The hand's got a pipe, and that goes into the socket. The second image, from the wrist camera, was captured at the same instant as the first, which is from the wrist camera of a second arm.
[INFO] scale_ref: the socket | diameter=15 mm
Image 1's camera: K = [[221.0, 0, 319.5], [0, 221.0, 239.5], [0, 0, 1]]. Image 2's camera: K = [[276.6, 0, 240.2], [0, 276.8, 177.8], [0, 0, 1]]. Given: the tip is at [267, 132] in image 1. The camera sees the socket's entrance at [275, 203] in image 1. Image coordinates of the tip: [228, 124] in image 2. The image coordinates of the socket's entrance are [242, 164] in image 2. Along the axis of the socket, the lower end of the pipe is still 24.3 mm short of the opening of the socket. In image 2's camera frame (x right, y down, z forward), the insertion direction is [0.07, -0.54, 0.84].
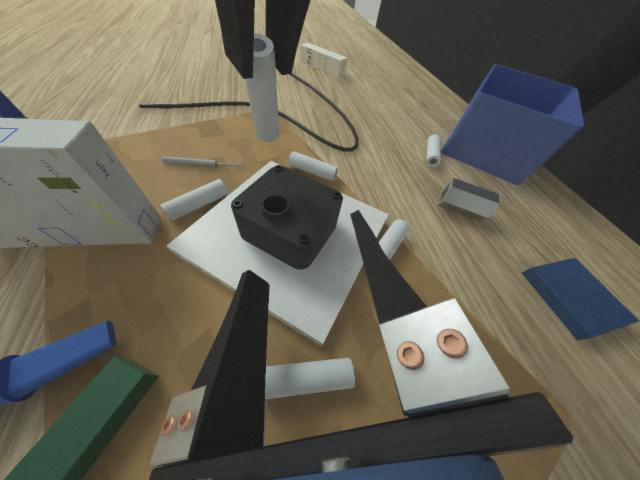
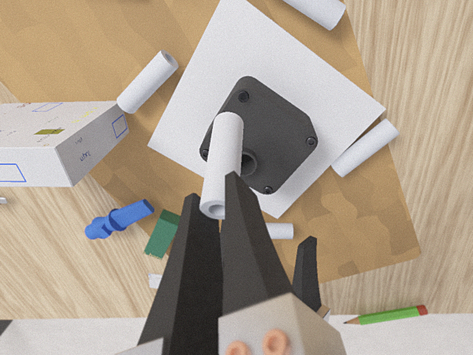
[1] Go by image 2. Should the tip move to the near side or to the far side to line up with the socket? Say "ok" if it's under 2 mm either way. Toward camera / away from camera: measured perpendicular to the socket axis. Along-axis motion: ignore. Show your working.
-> Image 2: tip at [228, 124], socket at [242, 164]
Image 1: tip at [267, 132], socket at [275, 203]
Let g be the gap along the axis, d the offset away from image 2's camera, and s the offset to the right in image 2
s ≈ -11.6 mm
In image 2 it looks -18.3 mm out along the axis: 0.51 g + 0.86 d + 0.06 s = -18.3
In image 1 it looks 43.2 mm out along the axis: 0.7 g - 0.69 d - 0.2 s = 43.2
Solving: g = 24.1 mm, d = -34.8 mm
Answer: Far side

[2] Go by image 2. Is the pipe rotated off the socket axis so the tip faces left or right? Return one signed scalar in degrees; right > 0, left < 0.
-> -4

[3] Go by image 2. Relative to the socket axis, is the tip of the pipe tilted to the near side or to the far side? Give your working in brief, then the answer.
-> If it were straight, the pipe would be seen about 23° from end-on
It's seen about 41° from end-on
Its tail end leans 41 - 23 = 18° to the far side, so its tip points to the near side
Answer: Near side
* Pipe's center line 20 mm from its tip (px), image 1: [263, 104]
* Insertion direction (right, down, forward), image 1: [-0.10, 0.57, 0.81]
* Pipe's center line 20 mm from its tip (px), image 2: [225, 154]
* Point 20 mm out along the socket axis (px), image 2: [240, 182]
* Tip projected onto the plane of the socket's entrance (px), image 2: [233, 107]
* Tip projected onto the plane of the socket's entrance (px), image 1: [270, 166]

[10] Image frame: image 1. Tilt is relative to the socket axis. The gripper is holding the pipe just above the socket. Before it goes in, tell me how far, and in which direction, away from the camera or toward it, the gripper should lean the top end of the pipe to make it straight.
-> 19 degrees, away from the camera

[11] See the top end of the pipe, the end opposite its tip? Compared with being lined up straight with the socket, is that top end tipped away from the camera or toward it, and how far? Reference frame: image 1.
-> Toward the camera, 19 degrees.
